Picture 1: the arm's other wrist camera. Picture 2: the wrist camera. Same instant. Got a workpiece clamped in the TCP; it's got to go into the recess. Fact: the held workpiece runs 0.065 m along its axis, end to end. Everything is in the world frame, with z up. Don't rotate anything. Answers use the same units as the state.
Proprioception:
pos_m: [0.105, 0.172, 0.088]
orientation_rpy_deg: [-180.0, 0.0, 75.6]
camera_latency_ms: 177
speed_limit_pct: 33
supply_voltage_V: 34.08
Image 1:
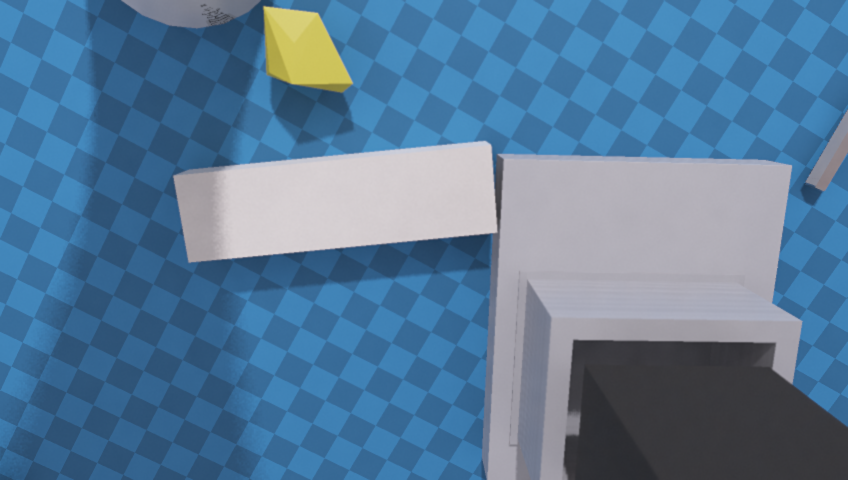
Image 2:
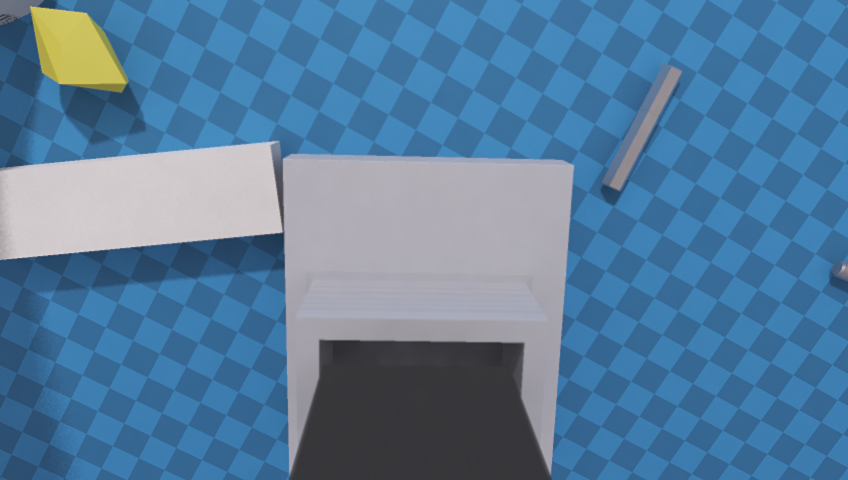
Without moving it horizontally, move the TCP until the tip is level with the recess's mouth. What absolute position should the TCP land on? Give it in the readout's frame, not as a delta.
[0.105, 0.172, 0.084]
